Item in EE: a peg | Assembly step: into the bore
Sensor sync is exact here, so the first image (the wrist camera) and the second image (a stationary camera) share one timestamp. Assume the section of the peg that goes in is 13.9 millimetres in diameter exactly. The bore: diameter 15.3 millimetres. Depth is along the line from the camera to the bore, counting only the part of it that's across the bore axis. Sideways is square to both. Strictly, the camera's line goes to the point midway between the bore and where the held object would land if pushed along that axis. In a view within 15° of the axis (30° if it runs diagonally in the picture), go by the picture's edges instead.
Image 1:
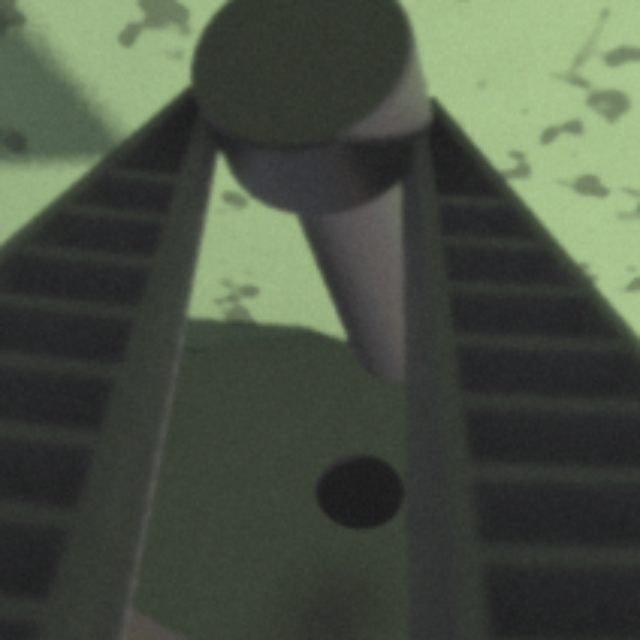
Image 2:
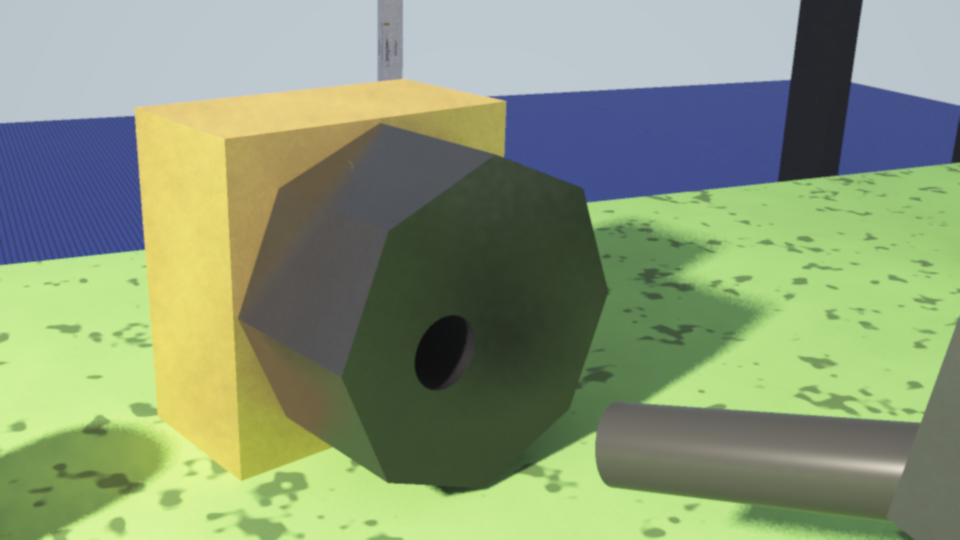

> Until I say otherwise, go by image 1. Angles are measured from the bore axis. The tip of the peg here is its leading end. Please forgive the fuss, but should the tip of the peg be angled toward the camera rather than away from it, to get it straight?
Yes
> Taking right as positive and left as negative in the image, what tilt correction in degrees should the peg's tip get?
-12°
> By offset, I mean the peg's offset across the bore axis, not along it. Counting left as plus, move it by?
1.7 mm
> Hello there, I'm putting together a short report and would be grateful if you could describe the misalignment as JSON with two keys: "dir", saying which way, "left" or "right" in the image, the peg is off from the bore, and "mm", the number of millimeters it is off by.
{"dir": "right", "mm": 1.7}
